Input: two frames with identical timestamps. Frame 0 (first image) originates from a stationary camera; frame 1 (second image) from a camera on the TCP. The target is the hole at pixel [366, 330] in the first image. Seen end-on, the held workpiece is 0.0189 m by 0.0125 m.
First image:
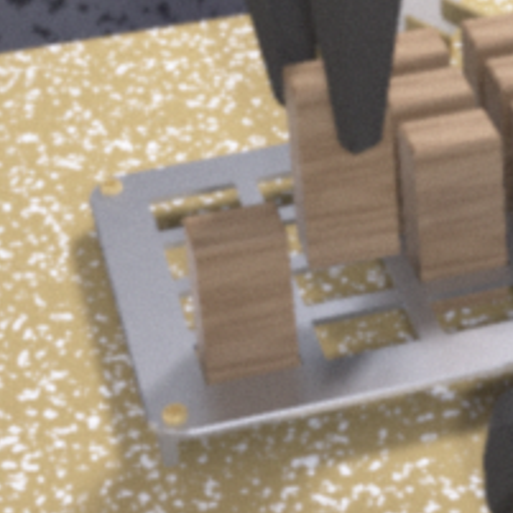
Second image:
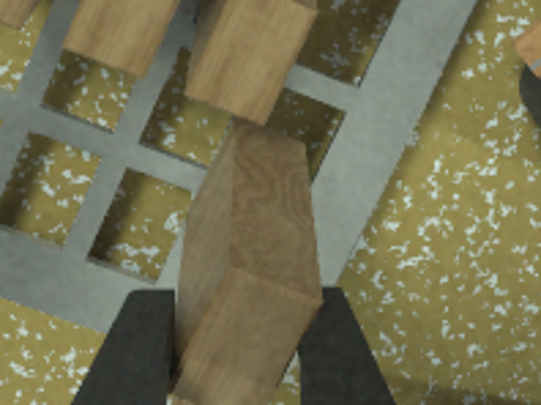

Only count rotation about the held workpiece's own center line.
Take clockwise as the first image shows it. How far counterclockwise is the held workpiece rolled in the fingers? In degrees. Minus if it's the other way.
-24
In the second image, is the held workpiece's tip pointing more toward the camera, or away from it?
Away
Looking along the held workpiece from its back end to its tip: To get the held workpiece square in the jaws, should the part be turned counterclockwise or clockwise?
Counterclockwise
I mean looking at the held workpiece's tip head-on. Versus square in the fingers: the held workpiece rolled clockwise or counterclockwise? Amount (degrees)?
Counterclockwise, 24°
